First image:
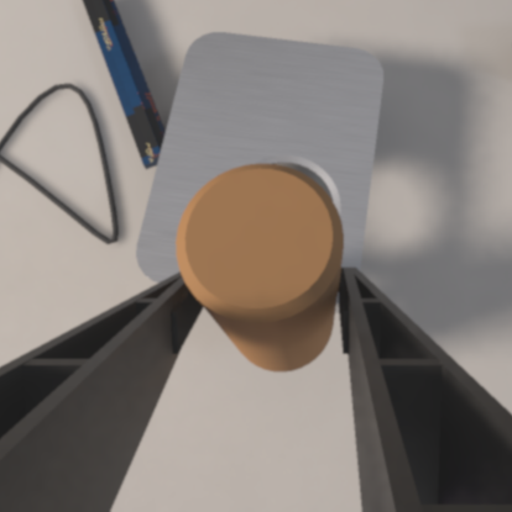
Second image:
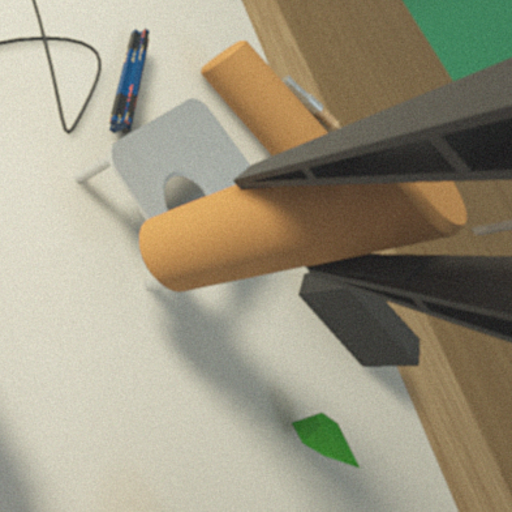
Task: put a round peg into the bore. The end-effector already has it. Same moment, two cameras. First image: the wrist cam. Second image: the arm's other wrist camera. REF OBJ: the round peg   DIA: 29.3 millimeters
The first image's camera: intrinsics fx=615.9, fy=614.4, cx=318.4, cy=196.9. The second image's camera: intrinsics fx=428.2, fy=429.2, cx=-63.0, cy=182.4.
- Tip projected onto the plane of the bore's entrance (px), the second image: (162, 255)
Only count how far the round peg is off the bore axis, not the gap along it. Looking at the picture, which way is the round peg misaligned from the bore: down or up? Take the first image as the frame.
Down
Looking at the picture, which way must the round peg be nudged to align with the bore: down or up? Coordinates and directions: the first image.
Up
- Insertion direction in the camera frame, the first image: [0.00, 0.35, 0.94]
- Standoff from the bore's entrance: 0.5 mm
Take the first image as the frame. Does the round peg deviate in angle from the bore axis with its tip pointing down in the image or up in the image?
Down
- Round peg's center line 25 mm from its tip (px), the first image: (277, 300)
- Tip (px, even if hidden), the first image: (282, 320)
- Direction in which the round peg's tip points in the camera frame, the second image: [-0.41, 0.39, 0.82]
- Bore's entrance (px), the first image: (283, 207)
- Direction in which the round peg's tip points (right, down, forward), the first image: [0.00, 0.38, 0.93]
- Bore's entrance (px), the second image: (193, 208)
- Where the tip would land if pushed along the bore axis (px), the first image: (282, 320)
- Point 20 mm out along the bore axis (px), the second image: (239, 191)
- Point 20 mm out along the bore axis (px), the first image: (279, 183)
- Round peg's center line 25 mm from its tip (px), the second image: (226, 236)
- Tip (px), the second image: (163, 254)
